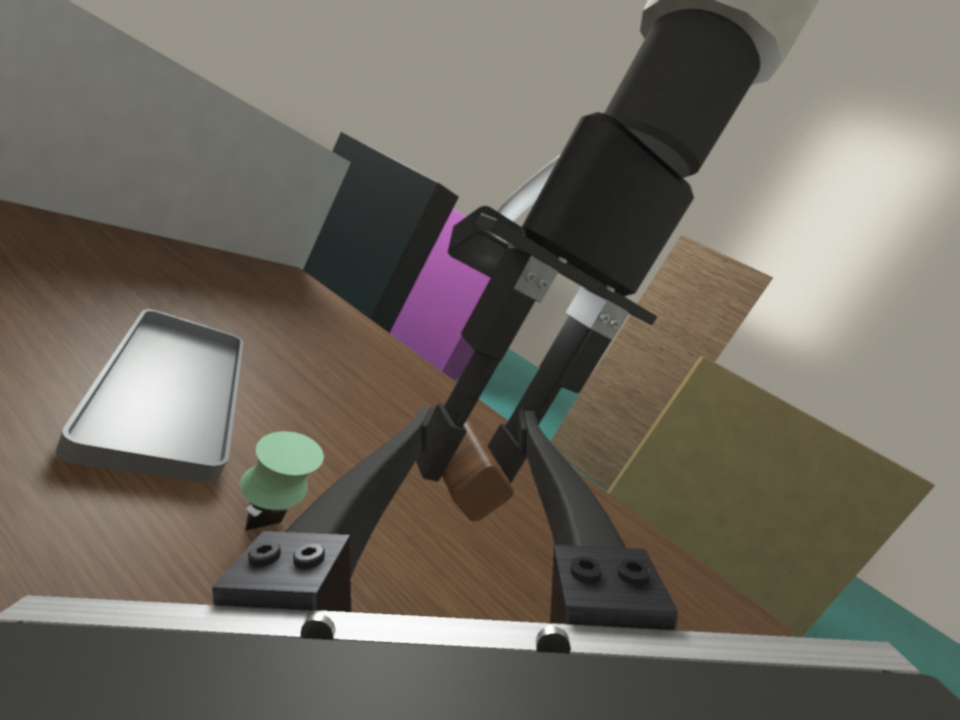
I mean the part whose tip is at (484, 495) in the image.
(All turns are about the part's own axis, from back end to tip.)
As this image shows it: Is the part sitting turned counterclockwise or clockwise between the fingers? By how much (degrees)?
30° clockwise

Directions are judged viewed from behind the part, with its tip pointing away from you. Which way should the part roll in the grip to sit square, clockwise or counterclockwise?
clockwise

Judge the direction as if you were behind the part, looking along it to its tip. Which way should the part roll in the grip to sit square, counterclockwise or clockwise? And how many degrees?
30° clockwise
